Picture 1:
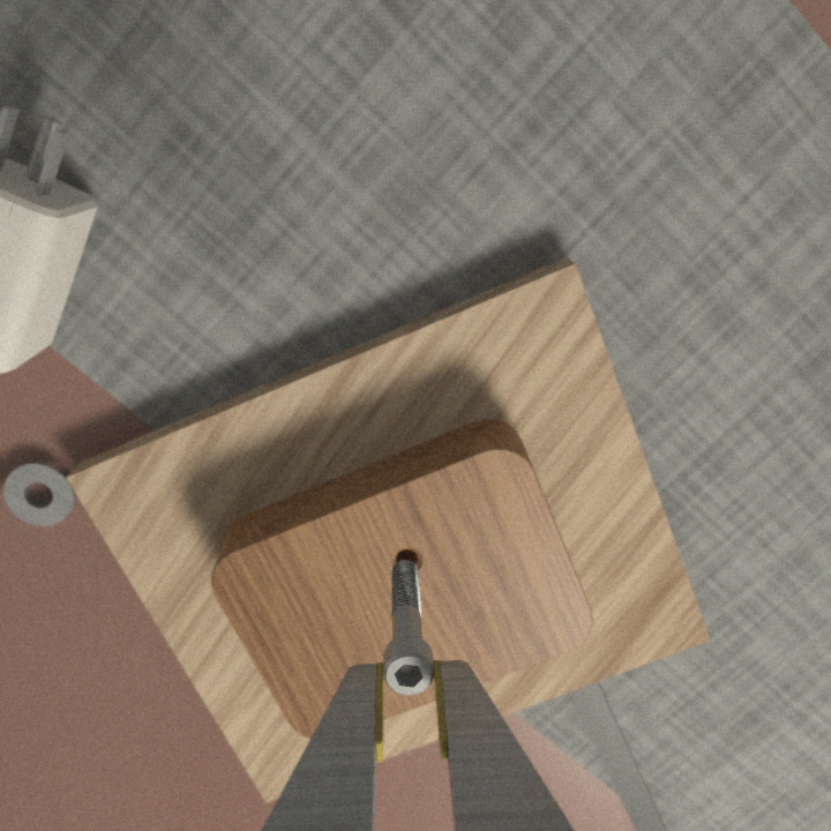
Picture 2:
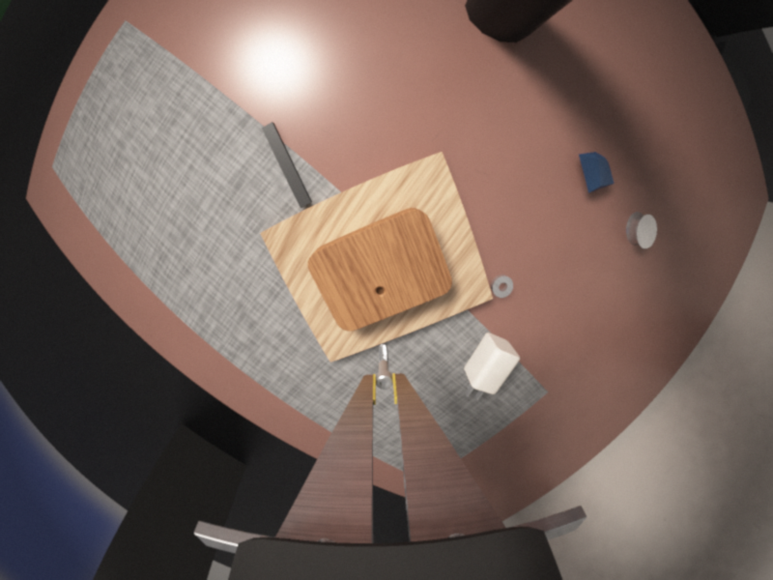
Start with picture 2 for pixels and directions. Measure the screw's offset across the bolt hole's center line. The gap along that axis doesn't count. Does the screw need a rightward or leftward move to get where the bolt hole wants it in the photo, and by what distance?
Leftward, 0.6 mm
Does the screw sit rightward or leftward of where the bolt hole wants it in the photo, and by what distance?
Rightward, 0.6 mm
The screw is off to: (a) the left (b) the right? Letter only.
b
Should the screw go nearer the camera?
Yes
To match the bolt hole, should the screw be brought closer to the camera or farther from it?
Closer
